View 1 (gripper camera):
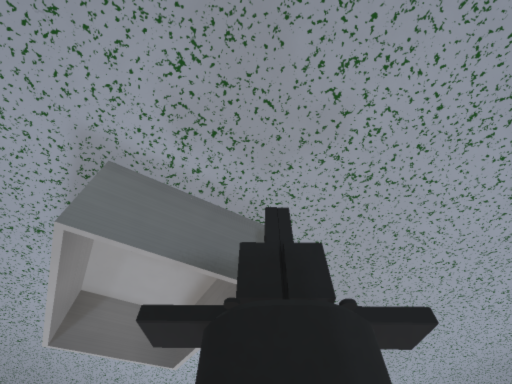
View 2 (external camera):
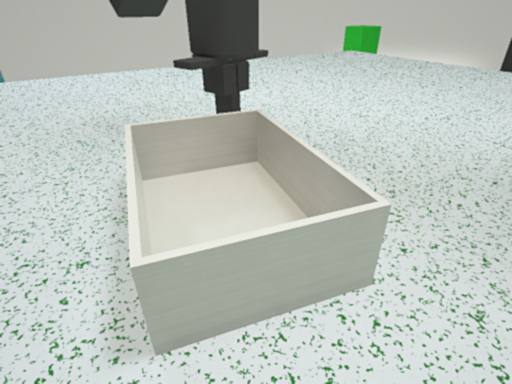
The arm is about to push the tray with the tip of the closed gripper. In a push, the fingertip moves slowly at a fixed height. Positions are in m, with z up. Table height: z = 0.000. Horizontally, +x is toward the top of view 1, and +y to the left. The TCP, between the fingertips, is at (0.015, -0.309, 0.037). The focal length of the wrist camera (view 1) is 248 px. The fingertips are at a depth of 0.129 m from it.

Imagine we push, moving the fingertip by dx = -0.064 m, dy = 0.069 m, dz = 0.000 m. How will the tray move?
It slides along with almost no turn.
